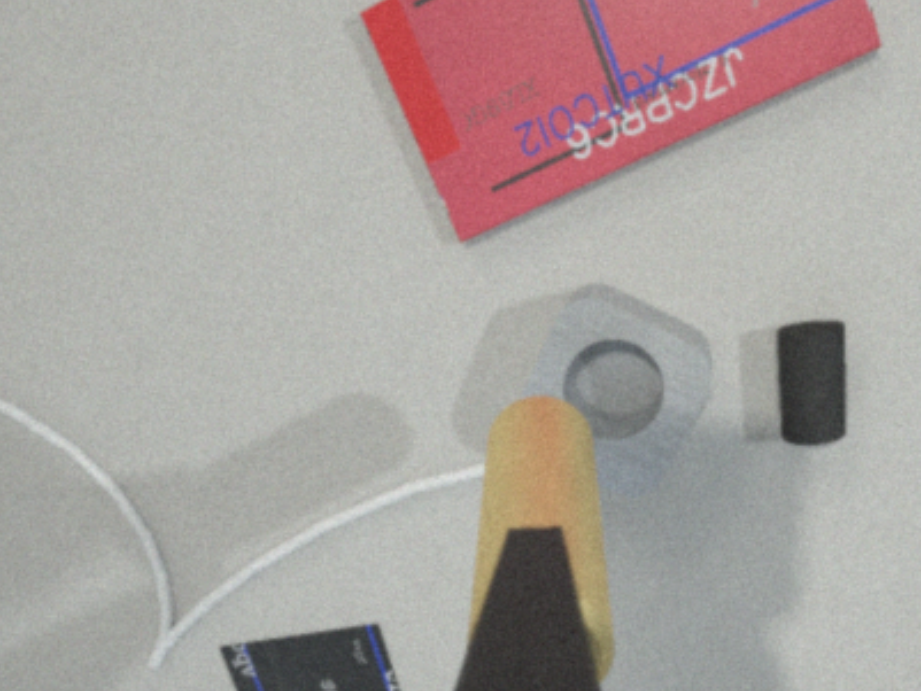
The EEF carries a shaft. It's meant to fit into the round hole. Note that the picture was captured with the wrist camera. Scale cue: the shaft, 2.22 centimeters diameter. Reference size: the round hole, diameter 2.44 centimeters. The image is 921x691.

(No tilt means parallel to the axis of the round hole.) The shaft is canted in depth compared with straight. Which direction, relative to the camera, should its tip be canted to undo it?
Away from the camera
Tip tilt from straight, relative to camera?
5° toward the camera.
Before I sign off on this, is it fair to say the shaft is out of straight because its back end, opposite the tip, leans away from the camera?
Yes
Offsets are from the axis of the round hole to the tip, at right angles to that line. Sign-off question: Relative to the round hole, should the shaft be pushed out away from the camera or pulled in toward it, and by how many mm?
In toward the camera, 6.4 mm
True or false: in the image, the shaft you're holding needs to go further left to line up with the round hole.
False
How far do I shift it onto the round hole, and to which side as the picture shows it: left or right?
11.1 mm to the right
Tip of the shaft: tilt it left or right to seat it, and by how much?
Right by 10°
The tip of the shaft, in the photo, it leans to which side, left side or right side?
left
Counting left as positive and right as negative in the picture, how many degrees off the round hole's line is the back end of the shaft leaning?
-10°
